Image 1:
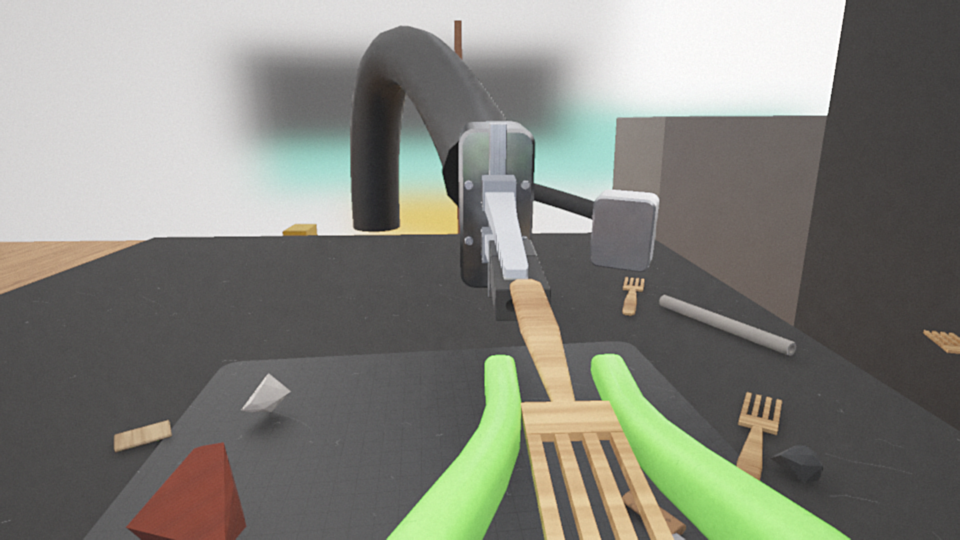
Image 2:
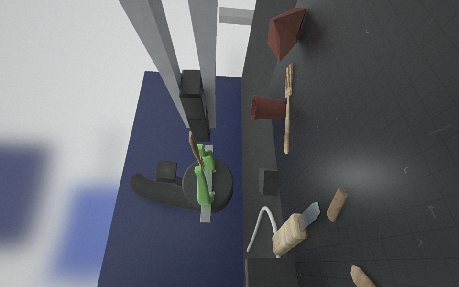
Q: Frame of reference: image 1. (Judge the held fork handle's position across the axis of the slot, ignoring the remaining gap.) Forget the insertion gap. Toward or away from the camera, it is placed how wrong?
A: Too much toward the camera
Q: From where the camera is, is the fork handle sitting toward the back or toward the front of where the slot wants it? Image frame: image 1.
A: front
